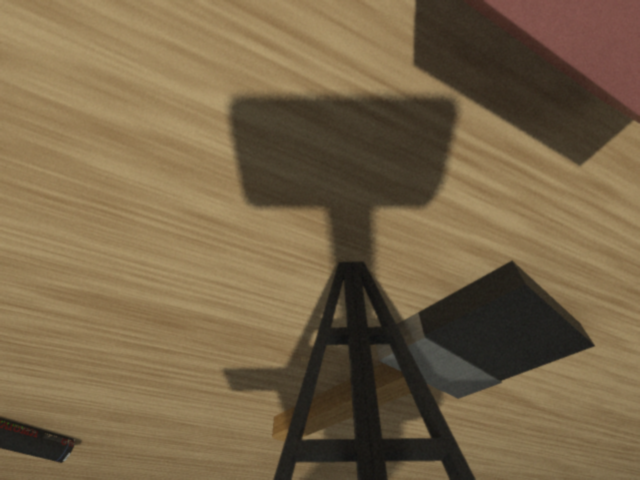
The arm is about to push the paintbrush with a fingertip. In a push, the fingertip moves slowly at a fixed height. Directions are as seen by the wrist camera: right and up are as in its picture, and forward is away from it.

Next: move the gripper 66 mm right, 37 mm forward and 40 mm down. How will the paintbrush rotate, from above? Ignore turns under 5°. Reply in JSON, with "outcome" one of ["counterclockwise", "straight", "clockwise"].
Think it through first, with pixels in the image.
The push goes from (351, 265) to (483, 342).
In the image, it goes mostly right.
The center of mass is at (421, 367).
The push's line passes above the center of mass.
Pushing right, above the center of mass, turns it clockwise.
Answer: {"outcome": "clockwise"}

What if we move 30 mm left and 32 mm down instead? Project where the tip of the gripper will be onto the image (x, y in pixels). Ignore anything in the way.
(269, 351)

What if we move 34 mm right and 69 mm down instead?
(442, 453)

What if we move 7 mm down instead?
(351, 283)

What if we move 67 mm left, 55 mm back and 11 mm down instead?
(49, 338)
